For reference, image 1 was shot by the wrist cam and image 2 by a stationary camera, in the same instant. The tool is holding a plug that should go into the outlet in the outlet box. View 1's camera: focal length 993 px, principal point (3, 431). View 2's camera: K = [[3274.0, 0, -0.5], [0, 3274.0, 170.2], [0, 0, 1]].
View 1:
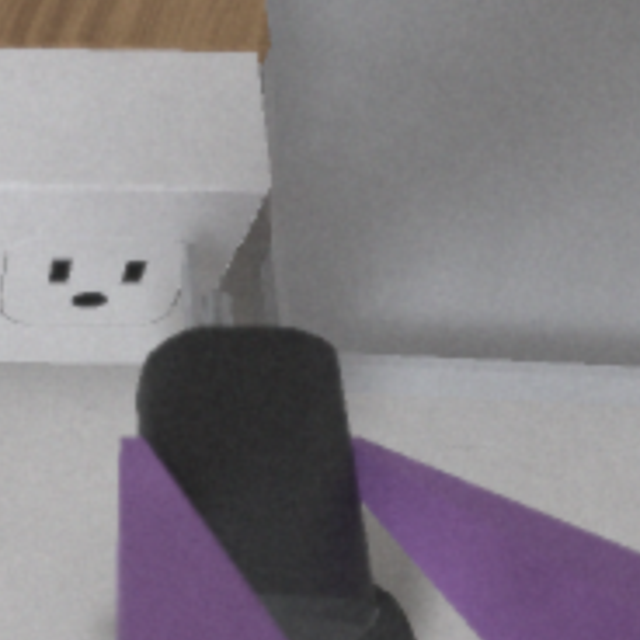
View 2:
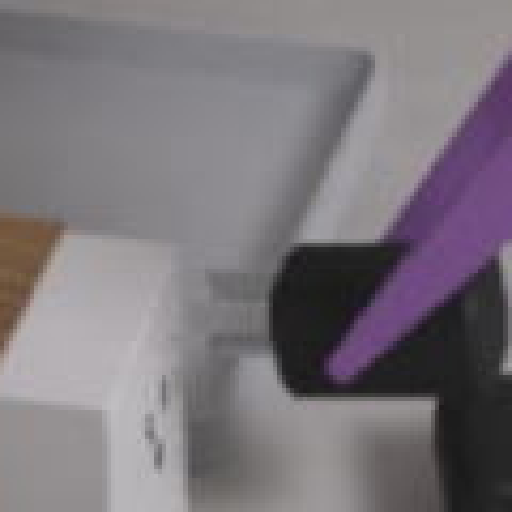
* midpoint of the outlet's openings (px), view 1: (93, 285)
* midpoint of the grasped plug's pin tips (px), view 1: (222, 275)
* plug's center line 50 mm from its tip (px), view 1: (251, 573)
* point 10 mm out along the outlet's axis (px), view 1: (95, 337)
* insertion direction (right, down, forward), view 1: [-0.01, -0.95, 0.32]
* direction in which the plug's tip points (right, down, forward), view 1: [0.02, -0.88, 0.47]
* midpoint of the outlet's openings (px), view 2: (158, 432)
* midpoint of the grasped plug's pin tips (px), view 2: (206, 321)
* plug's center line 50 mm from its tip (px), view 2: (445, 319)
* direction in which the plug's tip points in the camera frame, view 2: [-0.93, 0.02, 0.37]
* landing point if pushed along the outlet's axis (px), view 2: (177, 318)
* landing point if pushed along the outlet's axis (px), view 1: (219, 242)

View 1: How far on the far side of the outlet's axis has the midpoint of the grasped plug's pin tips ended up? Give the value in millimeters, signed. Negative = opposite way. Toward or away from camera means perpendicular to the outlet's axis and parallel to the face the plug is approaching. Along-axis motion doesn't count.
-11.5

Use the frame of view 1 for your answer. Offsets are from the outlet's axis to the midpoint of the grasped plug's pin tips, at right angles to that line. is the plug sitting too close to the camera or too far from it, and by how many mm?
too close to the camera, 11.5 mm

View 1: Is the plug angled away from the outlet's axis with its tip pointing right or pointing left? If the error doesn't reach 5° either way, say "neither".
neither

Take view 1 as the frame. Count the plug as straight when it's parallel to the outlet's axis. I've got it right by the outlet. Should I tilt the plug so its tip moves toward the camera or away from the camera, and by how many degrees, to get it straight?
Tip toward the camera, 10°

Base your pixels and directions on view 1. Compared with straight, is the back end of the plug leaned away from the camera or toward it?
Toward the camera

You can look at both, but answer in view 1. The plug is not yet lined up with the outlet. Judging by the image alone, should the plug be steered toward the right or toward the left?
Toward the left

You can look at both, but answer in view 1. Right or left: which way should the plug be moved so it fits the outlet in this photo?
left
